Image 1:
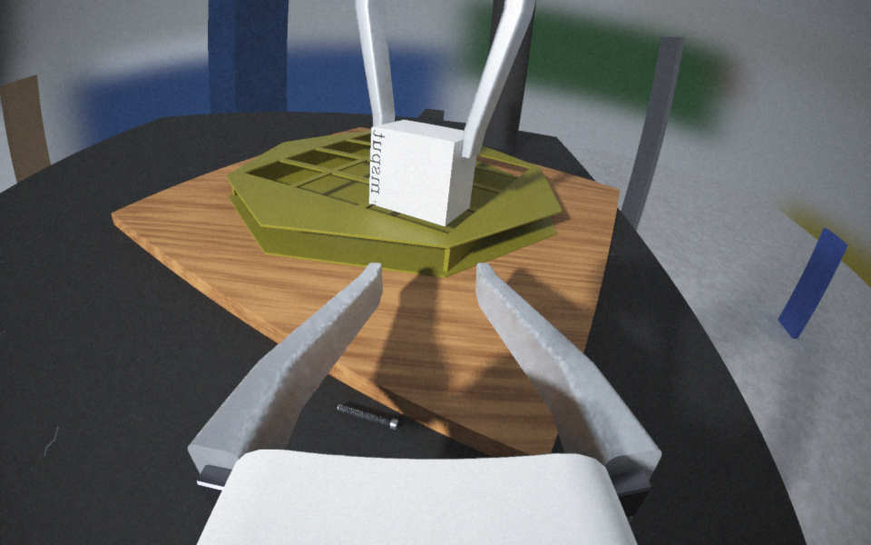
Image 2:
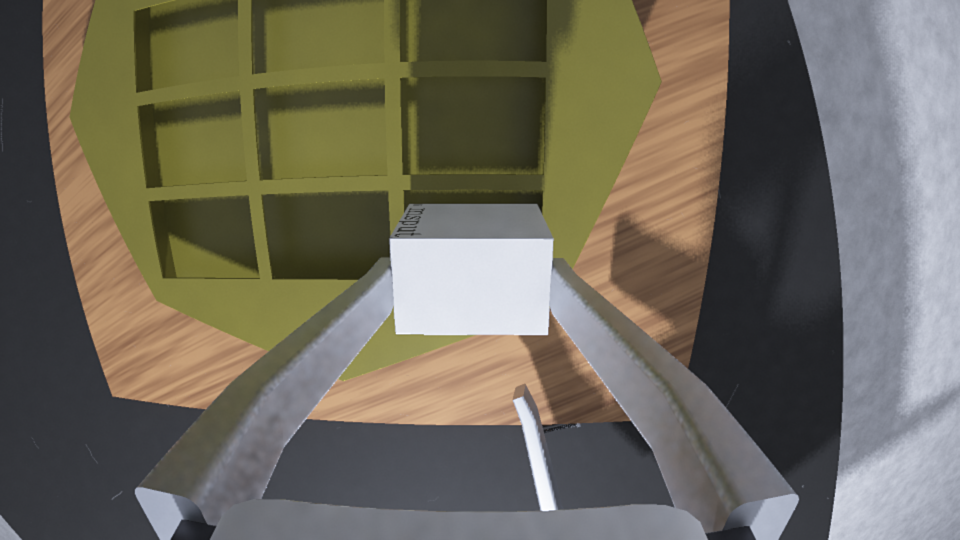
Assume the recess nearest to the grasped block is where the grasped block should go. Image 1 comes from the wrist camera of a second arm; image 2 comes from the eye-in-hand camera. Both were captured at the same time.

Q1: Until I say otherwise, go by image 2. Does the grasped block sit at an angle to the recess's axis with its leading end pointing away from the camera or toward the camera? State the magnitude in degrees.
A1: 0°

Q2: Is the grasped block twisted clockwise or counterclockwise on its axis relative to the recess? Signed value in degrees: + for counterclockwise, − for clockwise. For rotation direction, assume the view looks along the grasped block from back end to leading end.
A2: 0

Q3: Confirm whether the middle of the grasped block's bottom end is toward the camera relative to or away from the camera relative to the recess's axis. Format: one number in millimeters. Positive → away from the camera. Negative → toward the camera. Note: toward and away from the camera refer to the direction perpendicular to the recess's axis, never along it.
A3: 3

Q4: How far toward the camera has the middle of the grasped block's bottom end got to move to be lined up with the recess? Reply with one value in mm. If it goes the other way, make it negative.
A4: 3

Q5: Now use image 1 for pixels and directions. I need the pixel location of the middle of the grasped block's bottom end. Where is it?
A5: [419, 205]

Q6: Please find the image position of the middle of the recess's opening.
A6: [421, 209]

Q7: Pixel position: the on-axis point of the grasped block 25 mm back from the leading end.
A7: [422, 170]

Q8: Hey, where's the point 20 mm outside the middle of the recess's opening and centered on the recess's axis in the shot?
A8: [423, 181]

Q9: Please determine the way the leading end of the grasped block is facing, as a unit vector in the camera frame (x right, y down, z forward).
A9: [-0.09, 0.84, 0.53]

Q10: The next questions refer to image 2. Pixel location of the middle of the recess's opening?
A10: [473, 236]

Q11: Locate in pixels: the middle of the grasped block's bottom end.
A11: [473, 243]

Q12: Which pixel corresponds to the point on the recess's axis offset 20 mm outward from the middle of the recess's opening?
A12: [472, 250]

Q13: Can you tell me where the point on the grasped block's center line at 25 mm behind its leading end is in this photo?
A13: [472, 262]

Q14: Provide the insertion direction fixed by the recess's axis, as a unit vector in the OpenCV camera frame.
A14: [0.00, -0.36, 0.93]

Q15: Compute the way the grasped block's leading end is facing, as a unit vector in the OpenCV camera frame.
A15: [0.00, -0.35, 0.94]

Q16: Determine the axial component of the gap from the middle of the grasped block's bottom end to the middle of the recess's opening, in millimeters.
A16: 4

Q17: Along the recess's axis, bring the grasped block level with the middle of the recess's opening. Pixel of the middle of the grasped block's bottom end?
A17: [473, 241]

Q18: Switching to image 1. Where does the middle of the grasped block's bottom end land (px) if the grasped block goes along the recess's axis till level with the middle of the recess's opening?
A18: [419, 210]

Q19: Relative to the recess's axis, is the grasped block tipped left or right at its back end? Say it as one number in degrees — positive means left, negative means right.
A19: 0
